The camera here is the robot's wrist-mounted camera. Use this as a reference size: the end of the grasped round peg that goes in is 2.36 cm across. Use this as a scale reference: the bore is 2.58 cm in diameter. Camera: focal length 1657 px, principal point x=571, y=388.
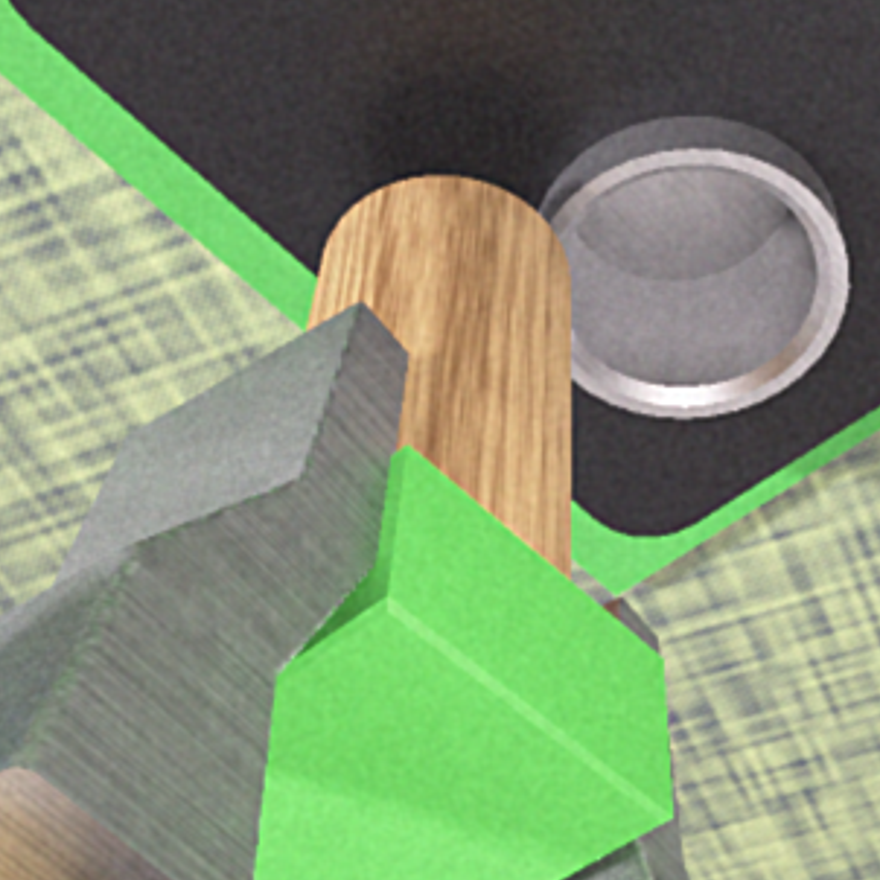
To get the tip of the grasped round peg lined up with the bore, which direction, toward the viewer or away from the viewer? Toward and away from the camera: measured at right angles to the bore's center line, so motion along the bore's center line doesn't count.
Away

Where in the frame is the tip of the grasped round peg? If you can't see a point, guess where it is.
x=446, y=286

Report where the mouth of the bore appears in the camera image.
x=688, y=291

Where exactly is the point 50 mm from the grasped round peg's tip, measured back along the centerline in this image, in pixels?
x=402, y=673

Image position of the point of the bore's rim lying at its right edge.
x=818, y=291

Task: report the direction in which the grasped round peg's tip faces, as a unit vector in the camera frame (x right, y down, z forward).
[0.00, -0.59, 0.81]

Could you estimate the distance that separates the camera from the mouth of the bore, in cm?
16.5 cm

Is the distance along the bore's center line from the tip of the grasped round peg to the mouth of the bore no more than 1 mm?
No

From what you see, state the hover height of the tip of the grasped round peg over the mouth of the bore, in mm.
6.3 mm

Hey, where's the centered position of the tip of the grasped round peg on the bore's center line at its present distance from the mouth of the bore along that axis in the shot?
x=692, y=327

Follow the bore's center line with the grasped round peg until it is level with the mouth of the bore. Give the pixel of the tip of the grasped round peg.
x=450, y=250
